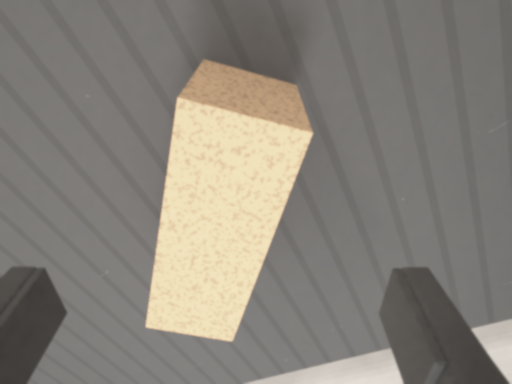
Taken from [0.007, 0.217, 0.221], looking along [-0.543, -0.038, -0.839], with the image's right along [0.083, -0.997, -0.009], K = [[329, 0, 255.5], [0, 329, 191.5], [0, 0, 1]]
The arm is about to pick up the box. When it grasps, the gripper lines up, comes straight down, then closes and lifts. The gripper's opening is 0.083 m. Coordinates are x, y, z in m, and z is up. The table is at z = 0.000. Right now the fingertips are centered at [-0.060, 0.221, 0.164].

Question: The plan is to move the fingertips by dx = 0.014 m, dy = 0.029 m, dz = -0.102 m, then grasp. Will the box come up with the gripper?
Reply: No
